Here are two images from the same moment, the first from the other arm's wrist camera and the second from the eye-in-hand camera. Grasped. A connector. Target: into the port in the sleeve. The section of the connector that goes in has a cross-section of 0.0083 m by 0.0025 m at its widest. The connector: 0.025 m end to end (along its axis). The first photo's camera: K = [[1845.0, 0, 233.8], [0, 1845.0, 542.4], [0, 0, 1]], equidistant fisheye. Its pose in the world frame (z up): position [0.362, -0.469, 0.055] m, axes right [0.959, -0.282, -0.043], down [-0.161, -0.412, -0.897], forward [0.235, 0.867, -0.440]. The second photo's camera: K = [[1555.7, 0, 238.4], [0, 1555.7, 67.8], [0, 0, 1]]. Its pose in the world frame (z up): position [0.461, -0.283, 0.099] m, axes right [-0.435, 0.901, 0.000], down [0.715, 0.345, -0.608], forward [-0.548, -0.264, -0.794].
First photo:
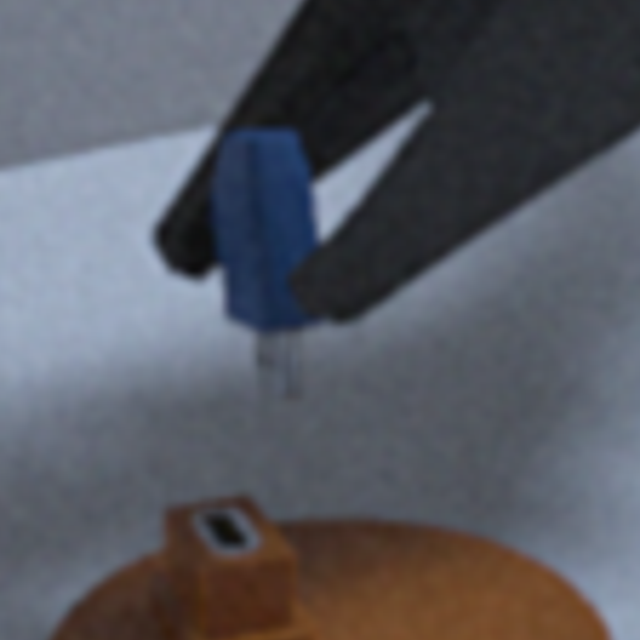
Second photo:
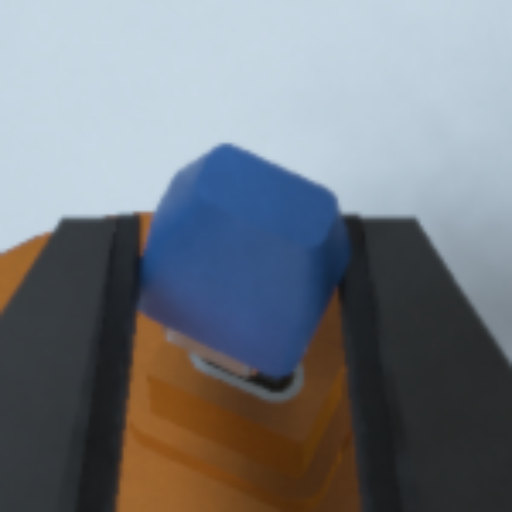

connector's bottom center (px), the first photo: (281, 393)
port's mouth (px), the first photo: (225, 530)
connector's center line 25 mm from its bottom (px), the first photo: (257, 137)
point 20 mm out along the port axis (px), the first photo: (216, 341)
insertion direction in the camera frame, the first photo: [0.04, 0.90, 0.44]
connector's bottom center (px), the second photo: (211, 346)
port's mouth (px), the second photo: (246, 362)
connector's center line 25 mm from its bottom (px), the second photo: (266, 196)
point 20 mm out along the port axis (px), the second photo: (247, 244)
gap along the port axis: 13.8 mm
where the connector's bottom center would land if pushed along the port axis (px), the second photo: (213, 421)
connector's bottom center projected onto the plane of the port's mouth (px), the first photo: (285, 521)
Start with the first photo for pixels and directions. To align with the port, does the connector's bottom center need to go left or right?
left
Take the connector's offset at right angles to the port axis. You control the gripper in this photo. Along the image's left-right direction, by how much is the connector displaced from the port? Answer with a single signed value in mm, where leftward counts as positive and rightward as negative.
-6.1 mm
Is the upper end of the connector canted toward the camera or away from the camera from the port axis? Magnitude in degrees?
away, 10 degrees
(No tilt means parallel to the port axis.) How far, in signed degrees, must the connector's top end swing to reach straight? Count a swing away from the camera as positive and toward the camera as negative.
-10°
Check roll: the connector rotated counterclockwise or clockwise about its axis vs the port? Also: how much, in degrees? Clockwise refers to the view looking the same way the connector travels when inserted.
counterclockwise, 2 degrees
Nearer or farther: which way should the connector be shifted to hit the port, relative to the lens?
Nearer
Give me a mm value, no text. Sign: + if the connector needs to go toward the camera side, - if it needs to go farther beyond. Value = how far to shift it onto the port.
1.6
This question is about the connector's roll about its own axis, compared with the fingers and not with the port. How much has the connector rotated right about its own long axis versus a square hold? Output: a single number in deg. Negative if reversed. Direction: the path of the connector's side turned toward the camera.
-24
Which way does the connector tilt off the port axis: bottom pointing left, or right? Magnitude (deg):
right, 3 degrees
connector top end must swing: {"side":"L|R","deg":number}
{"side":"R","deg":3}
